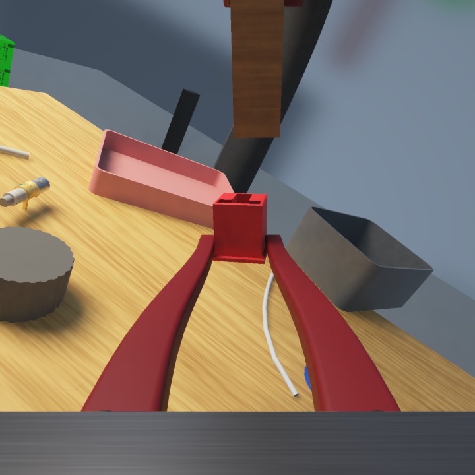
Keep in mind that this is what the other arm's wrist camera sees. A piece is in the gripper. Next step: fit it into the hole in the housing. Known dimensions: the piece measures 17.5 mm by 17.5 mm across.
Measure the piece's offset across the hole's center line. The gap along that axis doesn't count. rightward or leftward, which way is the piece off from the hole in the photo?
rightward
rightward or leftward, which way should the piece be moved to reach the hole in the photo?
leftward
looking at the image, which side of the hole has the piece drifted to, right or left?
right
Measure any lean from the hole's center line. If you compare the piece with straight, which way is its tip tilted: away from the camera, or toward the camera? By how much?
Away from the camera, 6 degrees
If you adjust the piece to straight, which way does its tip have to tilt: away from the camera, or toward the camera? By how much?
Toward the camera, 6 degrees
